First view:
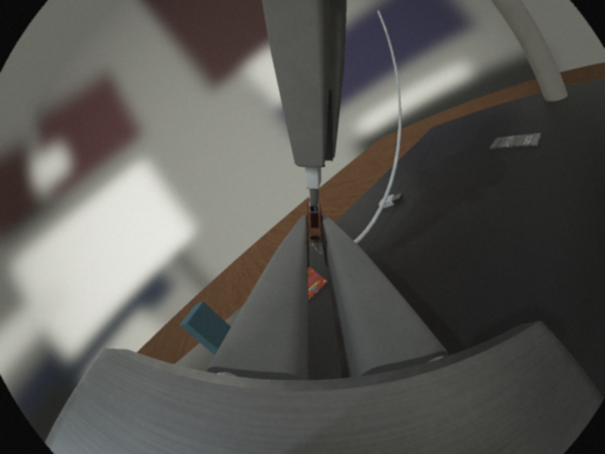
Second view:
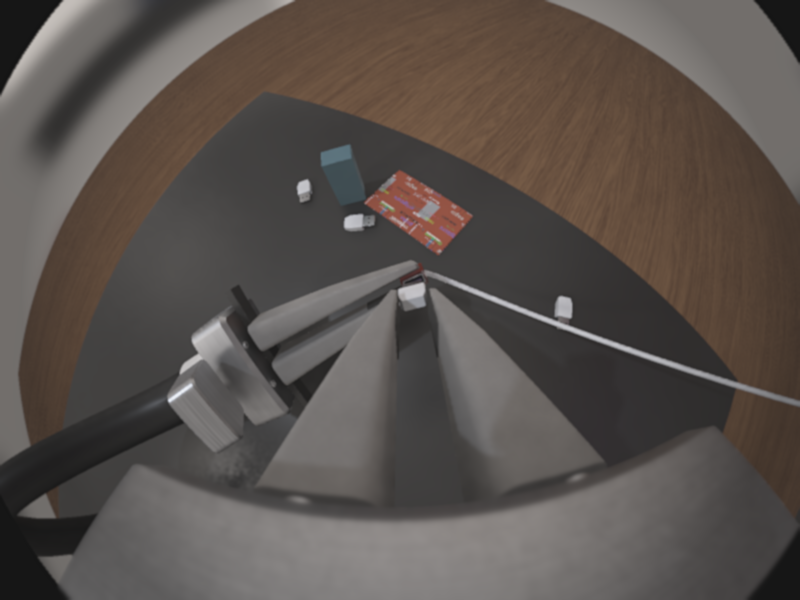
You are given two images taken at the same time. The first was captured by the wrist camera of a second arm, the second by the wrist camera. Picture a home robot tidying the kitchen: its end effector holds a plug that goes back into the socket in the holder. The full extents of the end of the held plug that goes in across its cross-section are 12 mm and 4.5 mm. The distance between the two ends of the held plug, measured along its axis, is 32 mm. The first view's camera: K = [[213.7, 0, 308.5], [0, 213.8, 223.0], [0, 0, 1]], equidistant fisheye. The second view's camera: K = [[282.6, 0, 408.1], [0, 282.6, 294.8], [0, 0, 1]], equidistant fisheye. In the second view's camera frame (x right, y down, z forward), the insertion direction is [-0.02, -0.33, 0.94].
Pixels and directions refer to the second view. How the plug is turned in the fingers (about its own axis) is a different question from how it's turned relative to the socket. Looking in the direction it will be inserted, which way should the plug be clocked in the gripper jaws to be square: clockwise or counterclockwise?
Clockwise
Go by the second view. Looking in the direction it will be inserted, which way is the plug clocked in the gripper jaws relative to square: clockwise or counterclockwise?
Counterclockwise
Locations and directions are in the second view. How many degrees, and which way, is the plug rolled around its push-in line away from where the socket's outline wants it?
10° clockwise.
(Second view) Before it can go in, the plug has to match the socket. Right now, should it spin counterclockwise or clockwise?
counterclockwise
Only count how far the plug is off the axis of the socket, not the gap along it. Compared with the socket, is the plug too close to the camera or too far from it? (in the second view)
Too far
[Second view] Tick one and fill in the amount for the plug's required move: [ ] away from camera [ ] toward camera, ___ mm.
Toward camera, 1.0 mm
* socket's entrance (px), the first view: (314, 207)
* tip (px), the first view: (314, 202)
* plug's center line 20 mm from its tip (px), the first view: (313, 172)
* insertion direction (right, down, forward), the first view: [0.04, 0.87, 0.49]
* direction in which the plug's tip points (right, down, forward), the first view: [0.04, 0.87, 0.49]
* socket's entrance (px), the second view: (414, 281)
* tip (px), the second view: (411, 285)
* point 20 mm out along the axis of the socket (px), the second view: (415, 291)
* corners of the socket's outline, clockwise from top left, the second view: (403, 282), (421, 274), (424, 281), (407, 289)
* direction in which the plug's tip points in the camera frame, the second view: [-0.02, -0.33, 0.94]
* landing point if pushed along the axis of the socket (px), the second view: (411, 283)
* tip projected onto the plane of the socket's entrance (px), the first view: (314, 208)
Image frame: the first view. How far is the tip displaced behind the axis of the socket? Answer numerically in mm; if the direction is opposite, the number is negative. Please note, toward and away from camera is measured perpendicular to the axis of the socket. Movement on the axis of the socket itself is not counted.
-2.0
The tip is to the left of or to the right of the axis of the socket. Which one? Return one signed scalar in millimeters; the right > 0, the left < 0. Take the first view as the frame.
+0.5
